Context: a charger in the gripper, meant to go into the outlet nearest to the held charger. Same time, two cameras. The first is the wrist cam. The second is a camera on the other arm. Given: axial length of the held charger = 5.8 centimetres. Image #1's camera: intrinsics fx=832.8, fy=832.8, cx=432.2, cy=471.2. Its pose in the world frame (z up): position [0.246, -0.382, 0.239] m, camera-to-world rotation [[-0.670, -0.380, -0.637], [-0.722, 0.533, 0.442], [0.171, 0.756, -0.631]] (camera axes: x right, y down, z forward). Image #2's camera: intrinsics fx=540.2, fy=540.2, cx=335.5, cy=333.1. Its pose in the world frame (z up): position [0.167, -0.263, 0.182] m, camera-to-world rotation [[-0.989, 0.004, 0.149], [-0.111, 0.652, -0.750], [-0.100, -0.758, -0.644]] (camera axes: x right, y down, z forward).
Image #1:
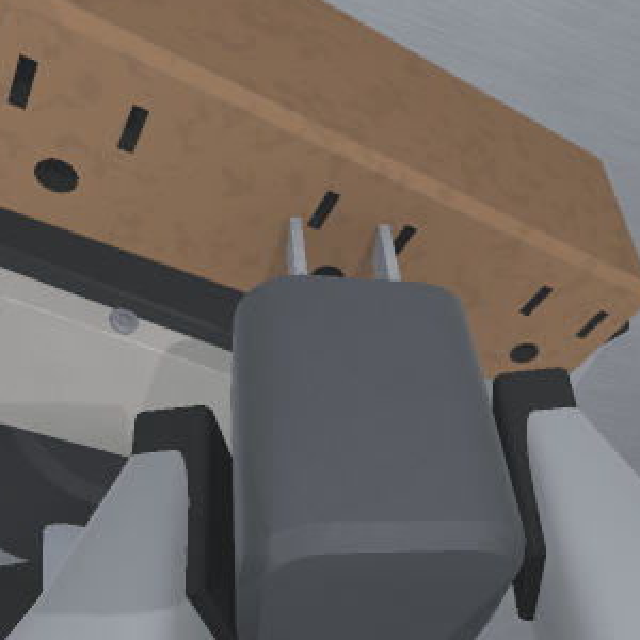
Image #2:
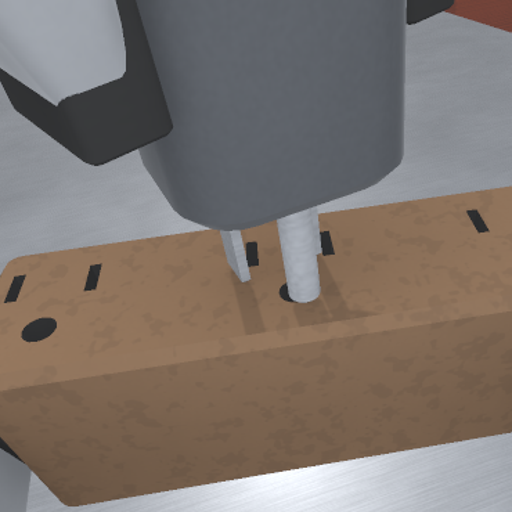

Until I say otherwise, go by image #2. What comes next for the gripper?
Swing the charger's tail end 2.9° closer to the camera, pivoting on its tip. Roll it 20.6° clockwise, as seen from its tail end. Move the charger 0.8 mm right and 2.7 mm farther from the camera. Then push it straight in.
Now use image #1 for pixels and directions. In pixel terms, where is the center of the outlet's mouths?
(345, 252)
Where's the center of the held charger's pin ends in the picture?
(333, 265)
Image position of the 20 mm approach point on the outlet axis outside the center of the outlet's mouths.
(356, 351)
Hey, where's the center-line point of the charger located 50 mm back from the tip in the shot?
(372, 547)
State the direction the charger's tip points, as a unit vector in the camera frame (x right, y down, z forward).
[-0.16, -0.80, 0.58]
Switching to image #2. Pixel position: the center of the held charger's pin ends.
(288, 275)
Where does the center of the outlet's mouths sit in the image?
(292, 267)
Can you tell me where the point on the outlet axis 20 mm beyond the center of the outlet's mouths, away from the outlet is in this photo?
(273, 153)
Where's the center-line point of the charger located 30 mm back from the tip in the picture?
(256, 76)
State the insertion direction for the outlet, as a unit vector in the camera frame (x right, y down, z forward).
[0.07, 0.69, 0.72]
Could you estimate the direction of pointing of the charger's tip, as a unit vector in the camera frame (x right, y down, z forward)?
[0.07, 0.72, 0.69]
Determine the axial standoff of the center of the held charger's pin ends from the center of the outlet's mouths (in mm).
0.7 mm
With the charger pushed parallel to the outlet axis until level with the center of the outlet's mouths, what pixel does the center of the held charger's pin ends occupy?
(289, 278)
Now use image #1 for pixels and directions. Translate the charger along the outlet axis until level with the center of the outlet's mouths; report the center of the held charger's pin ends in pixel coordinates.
(332, 262)
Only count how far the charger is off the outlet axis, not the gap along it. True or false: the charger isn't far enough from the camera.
False
